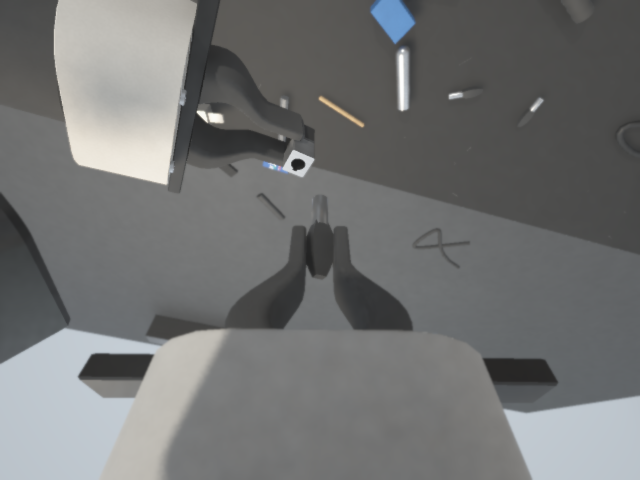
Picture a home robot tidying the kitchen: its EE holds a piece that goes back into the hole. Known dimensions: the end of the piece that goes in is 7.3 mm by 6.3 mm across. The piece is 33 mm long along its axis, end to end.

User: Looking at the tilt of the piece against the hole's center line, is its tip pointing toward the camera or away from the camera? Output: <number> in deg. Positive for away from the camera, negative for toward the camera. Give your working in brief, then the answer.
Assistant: If it were straight, the piece would be seen about 47° from end-on
It's seen about 50° from end-on
Its rear end leans 50 - 47 = 3° away from the camera, so its tip points toward the camera
=> -3

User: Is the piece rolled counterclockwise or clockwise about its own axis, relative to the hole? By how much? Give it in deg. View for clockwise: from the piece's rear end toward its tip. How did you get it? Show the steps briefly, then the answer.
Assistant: Across its tip, its midline runs from (313, 196) to (327, 201)
Matched to the hole, that would run from (313, 196) to (327, 201)
So it's rolled about 0°
=> 0°

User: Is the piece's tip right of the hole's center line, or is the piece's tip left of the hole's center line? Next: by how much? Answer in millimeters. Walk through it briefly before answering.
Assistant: Tip at (320, 199), hole at (298, 164)
Gap along the axis ≈ 29.3 mm
Pushed straight in, it lands at (320, 150)
Its miss has a component of 21.5 px right
Scale that way ≈ 2.19 px/mm
Offset = 21.5 / 2.19 = 9.8 mm
=> Right, 9.8 mm

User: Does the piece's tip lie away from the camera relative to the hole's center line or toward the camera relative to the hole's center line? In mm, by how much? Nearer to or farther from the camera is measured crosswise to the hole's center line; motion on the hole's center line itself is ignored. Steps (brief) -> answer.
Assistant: Tip at (320, 199), hole at (298, 164)
Gap along the axis ≈ 29.3 mm
Pushed straight in, it lands at (320, 150)
Its miss has a component of 14.4 px toward the camera
Scale that way ≈ 1.75 px/mm
Offset = 14.4 / 1.75 = 8.2 mm
=> Toward, 8.2 mm

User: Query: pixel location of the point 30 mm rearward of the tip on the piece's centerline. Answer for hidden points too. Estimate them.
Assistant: (319, 269)

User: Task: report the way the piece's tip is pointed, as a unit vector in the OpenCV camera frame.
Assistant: [0.01, -0.85, 0.52]

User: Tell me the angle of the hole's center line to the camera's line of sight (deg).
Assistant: 41°
